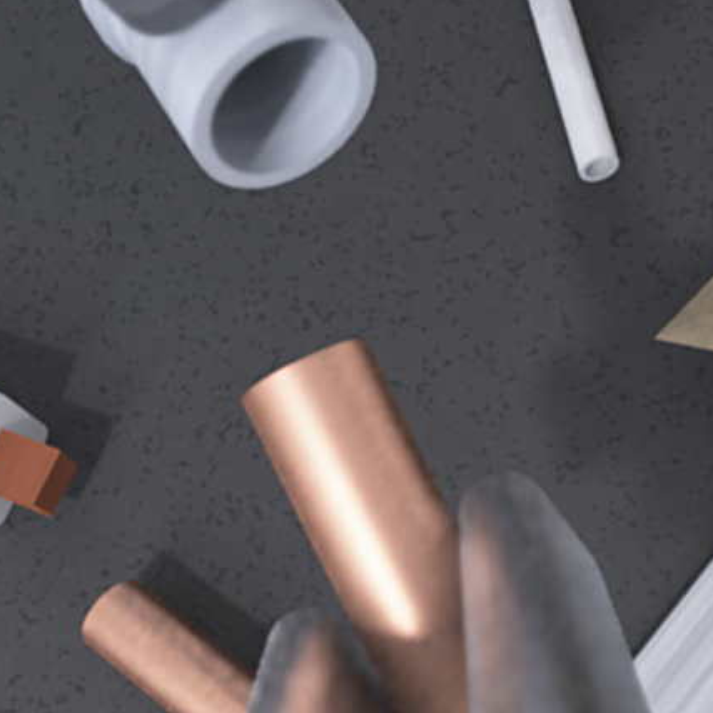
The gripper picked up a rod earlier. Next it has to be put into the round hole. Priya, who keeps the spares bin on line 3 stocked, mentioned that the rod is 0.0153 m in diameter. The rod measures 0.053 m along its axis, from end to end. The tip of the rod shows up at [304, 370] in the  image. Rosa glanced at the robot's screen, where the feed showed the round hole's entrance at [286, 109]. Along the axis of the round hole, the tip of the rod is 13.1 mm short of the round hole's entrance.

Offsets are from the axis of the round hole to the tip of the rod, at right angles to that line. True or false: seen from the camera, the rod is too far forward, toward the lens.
False
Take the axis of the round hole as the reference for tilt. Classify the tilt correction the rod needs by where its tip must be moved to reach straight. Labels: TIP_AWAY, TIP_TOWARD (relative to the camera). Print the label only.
TIP_AWAY
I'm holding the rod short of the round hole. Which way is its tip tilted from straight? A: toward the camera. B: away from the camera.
A
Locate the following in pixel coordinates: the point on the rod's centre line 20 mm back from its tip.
[384, 532]
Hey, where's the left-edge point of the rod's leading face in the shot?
[242, 400]
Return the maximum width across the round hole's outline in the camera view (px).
168
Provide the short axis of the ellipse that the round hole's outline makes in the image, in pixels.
113
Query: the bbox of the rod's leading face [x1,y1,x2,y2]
[241, 338, 365, 401]
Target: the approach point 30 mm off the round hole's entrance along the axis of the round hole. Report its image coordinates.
[448, 343]
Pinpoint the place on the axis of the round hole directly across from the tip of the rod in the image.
[353, 205]
